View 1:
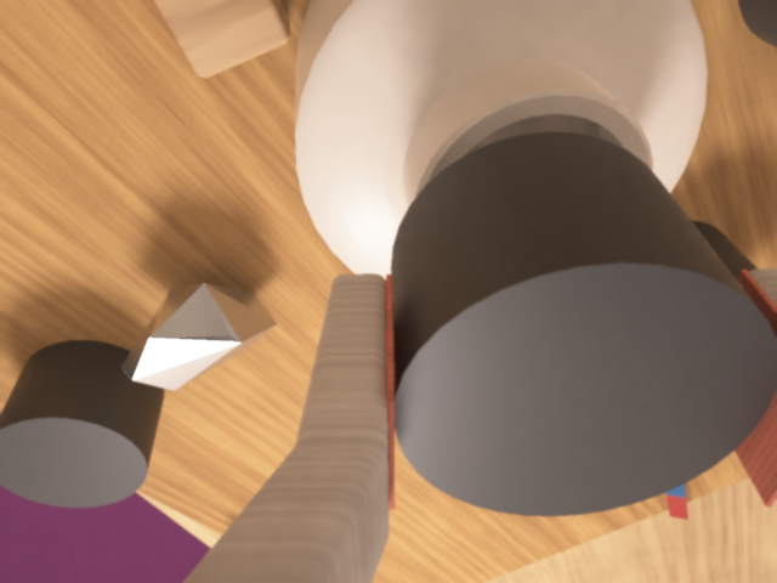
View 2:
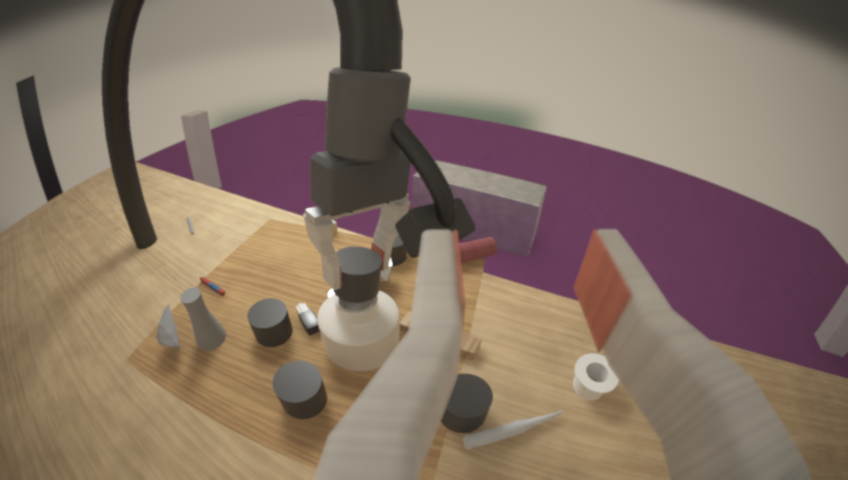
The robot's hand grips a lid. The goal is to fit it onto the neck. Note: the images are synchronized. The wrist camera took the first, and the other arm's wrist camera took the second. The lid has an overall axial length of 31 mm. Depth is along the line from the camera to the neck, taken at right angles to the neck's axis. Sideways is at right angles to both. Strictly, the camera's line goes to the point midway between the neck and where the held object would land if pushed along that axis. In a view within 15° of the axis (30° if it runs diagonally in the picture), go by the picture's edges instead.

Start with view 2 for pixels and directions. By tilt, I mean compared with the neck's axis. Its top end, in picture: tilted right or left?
right
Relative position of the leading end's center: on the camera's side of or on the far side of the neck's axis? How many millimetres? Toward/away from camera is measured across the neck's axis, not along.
5 mm to the far side
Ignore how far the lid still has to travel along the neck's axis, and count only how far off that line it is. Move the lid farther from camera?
No
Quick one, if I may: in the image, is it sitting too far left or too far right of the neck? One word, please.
right
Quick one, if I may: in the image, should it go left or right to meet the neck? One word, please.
left
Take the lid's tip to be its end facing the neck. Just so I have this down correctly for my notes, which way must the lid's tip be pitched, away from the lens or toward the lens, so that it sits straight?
Away
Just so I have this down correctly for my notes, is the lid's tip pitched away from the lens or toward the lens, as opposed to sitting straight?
Toward
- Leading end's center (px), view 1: (529, 262)
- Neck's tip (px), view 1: (534, 210)
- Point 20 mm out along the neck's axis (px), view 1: (577, 285)
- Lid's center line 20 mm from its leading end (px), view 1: (558, 351)
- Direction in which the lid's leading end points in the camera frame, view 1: [0.00, -0.63, 0.78]
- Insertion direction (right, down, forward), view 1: [-0.11, -0.63, 0.77]
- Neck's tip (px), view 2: (356, 298)
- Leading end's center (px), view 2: (355, 287)
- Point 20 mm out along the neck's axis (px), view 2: (354, 282)
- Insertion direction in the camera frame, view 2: [-0.04, 0.83, 0.56]
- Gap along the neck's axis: 9 mm
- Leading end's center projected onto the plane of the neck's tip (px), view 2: (356, 295)
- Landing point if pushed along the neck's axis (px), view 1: (512, 229)
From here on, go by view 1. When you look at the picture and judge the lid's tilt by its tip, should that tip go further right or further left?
The tip should go further left.
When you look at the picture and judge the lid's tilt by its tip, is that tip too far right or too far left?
The tip is too far right.
